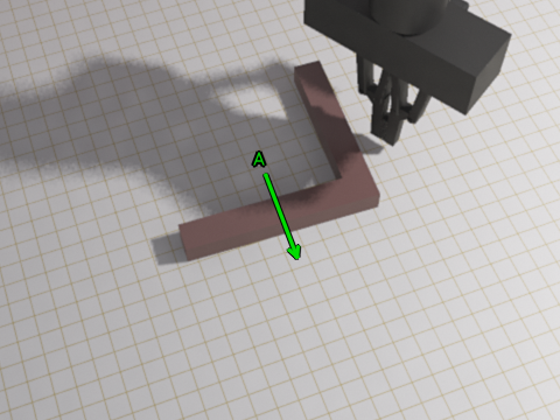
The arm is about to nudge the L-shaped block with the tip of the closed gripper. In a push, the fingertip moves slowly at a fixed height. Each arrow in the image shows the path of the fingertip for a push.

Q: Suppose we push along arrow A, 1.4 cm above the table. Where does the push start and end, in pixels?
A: From [265, 174] to [297, 257]

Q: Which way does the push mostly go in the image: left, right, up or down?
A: down

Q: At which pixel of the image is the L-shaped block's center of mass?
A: [302, 174]

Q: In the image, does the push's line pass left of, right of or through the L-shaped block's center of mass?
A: Left of it

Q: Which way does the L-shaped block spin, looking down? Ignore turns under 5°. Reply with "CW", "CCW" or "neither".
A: CCW
